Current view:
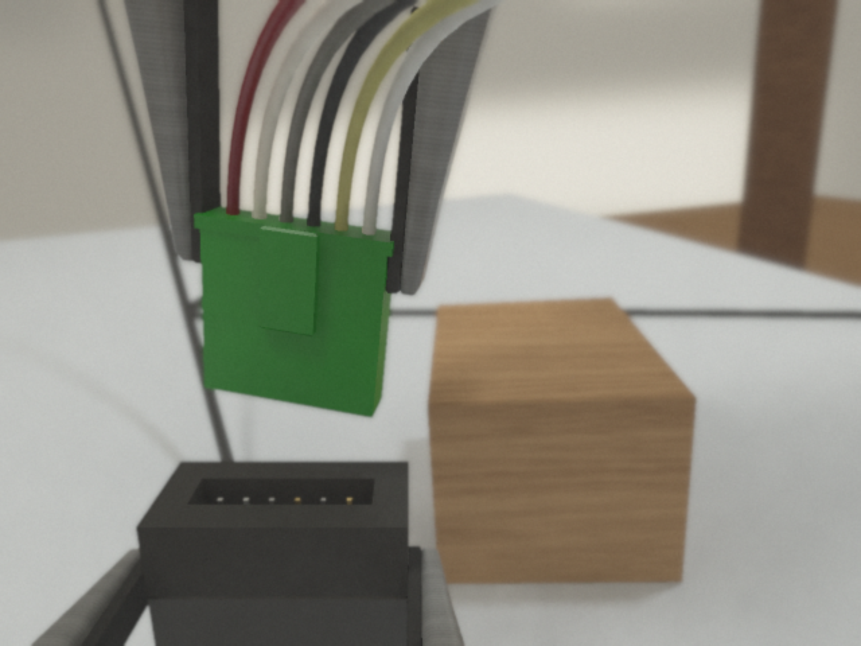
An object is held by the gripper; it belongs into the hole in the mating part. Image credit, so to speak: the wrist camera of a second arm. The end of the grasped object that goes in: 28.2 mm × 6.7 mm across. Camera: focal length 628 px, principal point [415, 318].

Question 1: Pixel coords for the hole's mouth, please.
[284, 491]
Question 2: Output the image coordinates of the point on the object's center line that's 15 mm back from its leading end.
[297, 309]
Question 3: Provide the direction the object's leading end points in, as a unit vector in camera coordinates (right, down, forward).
[-0.10, 0.93, 0.37]
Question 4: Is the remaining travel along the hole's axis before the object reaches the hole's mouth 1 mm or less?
No
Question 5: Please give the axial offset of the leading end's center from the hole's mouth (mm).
14.2
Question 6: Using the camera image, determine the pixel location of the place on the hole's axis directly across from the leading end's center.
[278, 411]
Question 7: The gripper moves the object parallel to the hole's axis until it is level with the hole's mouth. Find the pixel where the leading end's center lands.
[299, 469]
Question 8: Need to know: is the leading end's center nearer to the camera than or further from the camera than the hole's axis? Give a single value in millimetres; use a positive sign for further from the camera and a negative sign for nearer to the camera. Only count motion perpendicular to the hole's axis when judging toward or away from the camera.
6.0
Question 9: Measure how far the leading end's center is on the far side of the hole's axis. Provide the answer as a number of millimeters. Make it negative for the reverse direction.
6.0
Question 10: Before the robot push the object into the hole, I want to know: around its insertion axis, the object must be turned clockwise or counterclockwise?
Counterclockwise
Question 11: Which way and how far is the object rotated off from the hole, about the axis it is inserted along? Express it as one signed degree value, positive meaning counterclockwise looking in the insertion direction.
-10°
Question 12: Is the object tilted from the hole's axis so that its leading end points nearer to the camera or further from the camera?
Further
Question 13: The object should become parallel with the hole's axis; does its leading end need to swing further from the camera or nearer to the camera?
Nearer
